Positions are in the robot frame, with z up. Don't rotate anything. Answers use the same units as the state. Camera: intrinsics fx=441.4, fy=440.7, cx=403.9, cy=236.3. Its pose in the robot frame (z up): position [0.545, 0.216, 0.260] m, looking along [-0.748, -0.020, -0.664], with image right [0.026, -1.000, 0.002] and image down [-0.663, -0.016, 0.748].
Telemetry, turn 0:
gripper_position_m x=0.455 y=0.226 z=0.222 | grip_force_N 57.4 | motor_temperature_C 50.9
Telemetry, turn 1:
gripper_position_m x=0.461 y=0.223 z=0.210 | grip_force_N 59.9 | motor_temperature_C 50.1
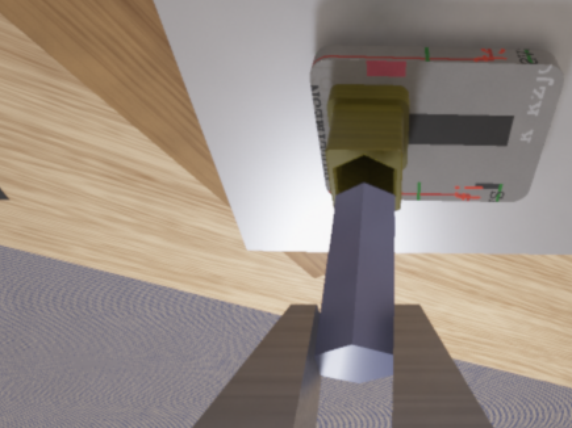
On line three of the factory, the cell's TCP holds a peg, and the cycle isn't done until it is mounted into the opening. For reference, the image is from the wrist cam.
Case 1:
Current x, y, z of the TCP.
x=0.461 y=0.223 z=0.210
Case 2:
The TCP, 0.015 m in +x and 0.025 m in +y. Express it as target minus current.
x=0.015 y=0.025 z=0.000
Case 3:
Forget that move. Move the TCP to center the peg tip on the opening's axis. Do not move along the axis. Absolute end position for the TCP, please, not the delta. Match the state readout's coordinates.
x=0.461 y=0.224 z=0.210
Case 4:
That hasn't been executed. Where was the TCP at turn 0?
x=0.455 y=0.226 z=0.222
